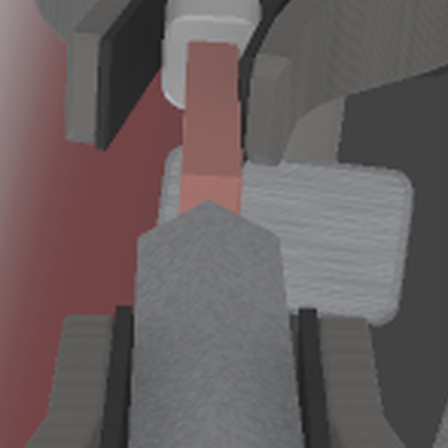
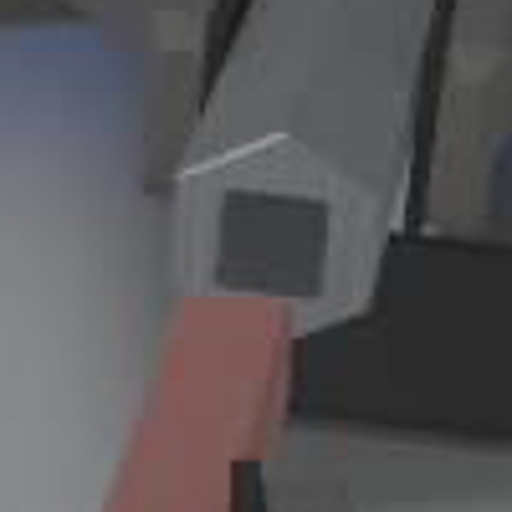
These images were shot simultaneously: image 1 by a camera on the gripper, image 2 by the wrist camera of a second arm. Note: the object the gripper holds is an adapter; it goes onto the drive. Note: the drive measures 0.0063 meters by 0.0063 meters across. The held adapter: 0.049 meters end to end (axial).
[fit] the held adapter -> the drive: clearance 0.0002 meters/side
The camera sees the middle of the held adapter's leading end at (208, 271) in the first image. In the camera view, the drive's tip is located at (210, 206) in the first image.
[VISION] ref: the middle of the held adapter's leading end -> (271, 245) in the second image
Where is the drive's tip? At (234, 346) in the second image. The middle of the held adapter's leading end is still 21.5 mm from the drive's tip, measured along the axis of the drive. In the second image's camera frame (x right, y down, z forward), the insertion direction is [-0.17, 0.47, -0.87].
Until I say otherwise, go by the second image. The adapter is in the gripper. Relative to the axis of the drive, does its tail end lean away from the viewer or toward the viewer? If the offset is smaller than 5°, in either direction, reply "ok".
ok
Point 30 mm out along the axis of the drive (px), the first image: (208, 332)
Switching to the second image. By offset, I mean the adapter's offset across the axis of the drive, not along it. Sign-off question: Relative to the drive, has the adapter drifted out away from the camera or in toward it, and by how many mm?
Out away from the camera, 2 mm
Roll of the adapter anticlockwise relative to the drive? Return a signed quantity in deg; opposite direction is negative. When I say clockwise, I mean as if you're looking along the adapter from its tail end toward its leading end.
3.7
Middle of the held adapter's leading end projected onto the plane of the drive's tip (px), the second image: (230, 382)
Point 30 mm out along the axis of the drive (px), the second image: (290, 166)
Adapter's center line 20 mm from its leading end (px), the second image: (310, 135)
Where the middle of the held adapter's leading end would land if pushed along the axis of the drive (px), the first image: (209, 186)
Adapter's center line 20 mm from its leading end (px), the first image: (212, 373)
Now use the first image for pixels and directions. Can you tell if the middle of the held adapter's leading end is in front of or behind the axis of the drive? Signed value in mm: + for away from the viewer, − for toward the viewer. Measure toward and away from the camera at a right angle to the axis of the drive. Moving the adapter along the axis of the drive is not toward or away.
-2
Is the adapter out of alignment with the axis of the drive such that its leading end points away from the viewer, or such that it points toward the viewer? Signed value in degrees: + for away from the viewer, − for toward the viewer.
-1.0
